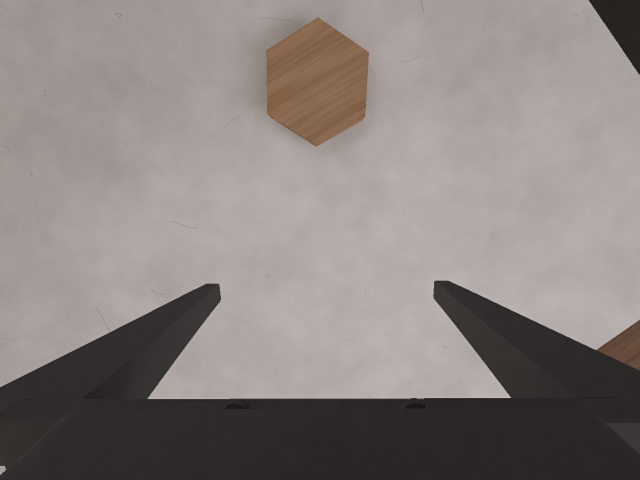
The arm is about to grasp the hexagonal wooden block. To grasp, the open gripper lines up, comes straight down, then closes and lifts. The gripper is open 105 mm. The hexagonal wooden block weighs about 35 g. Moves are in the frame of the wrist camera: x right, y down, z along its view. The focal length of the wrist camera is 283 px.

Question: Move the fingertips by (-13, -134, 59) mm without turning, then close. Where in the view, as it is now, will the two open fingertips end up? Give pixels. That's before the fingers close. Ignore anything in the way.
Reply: (230, 87) and (380, 82)

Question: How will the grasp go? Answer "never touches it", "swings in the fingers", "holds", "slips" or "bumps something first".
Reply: holds

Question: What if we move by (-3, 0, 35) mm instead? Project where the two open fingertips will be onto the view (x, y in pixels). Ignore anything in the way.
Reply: (235, 281) and (406, 279)

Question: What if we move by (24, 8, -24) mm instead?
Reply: (259, 320) and (517, 317)

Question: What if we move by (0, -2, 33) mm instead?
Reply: (239, 278) and (411, 276)

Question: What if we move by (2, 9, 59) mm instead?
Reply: (253, 288) and (402, 287)

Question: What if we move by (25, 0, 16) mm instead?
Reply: (275, 286) and (467, 283)

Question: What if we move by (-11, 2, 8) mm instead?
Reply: (205, 292) and (407, 290)

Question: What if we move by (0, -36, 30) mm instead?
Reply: (237, 223) and (413, 220)
